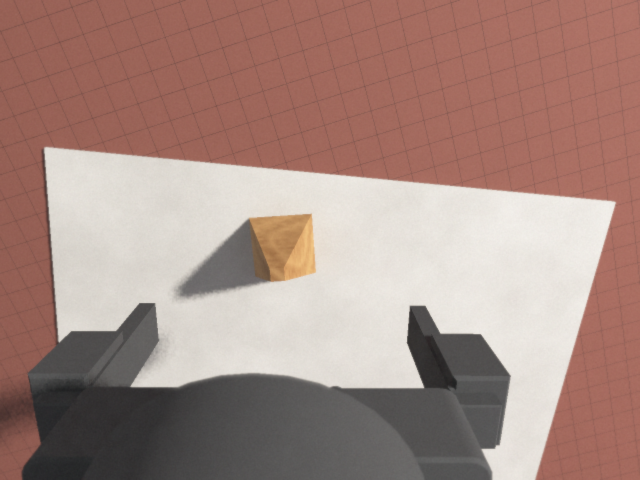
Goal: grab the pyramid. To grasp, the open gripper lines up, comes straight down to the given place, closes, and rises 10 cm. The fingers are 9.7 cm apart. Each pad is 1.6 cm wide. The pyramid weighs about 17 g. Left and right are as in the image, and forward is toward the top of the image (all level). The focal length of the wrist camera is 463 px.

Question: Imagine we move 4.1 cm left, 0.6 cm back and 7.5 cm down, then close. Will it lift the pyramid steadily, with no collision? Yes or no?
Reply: Yes

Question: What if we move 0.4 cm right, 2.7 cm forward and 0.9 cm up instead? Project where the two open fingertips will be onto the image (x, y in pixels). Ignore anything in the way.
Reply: [153, 263] and [429, 266]

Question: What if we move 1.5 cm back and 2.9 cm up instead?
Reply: [134, 401] and [422, 402]

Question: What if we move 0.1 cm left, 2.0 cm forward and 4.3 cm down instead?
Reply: [180, 240] and [389, 242]

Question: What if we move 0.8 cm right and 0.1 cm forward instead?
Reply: [179, 320] and [429, 322]
